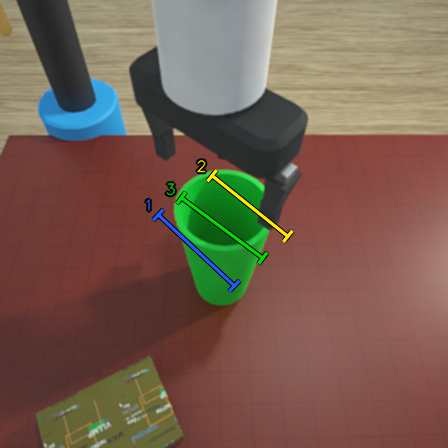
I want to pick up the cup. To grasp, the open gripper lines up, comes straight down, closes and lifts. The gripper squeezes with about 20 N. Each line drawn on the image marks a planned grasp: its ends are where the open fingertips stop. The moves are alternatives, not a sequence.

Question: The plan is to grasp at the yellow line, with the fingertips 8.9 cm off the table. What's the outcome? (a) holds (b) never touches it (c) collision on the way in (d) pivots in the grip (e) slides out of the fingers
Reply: e

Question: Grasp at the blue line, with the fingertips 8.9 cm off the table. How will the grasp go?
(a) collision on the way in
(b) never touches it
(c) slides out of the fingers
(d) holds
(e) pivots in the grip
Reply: c
